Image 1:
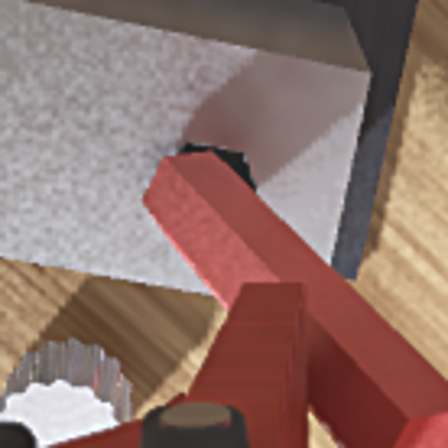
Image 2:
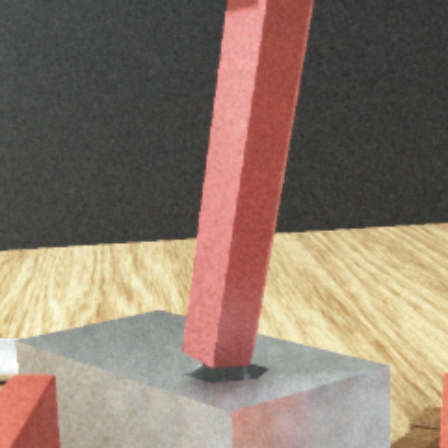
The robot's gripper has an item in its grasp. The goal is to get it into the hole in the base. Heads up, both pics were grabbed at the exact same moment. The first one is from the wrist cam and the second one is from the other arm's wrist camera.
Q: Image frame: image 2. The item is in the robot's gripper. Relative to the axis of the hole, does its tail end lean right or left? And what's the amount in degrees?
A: 10° right
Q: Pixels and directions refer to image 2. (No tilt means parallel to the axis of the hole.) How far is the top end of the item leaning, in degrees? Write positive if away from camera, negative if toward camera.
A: -15°
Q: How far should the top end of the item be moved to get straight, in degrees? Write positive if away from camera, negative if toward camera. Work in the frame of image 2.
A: +15°
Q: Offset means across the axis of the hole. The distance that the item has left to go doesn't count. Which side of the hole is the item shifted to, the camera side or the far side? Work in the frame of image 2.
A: The far side, 1.7 mm.
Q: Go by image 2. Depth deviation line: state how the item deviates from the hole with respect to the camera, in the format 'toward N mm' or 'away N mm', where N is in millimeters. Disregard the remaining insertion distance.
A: away 1.7 mm
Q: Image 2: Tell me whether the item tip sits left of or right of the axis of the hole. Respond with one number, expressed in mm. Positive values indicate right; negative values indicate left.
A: -1.2
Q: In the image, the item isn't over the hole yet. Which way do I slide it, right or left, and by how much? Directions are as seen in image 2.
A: Right, 1.2 mm
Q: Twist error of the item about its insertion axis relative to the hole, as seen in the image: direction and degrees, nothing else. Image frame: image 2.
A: counterclockwise 13°
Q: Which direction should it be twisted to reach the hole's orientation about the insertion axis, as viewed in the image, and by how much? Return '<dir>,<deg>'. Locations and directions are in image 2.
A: clockwise,13
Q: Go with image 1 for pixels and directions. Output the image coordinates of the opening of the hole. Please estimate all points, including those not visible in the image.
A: [207, 193]
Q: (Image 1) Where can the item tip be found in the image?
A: [189, 195]
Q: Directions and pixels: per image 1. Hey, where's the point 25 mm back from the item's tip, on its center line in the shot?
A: [255, 266]
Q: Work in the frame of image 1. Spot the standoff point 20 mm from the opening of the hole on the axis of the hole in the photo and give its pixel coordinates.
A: [204, 238]
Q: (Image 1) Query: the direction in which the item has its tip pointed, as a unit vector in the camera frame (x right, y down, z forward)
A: [-0.40, -0.40, 0.82]
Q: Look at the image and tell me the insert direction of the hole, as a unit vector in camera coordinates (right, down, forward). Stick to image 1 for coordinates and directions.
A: [-0.11, -0.36, 0.93]
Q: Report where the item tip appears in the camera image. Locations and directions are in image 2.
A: [219, 349]
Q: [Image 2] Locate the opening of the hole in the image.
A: [228, 370]
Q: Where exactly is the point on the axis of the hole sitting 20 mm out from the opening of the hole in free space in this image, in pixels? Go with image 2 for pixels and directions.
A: [221, 239]
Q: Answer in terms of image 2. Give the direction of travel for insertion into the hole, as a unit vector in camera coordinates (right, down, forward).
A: [0.04, 0.94, 0.33]
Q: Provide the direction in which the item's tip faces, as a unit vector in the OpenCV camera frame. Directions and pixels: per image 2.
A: [-0.16, 0.82, 0.54]
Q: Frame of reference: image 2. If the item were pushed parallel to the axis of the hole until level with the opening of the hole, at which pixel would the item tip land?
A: [220, 368]
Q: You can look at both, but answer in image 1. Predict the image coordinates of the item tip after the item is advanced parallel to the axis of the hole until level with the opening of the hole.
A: [190, 189]
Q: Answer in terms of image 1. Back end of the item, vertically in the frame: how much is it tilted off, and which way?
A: 4°, down
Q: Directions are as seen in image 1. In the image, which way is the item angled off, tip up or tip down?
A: Tip up
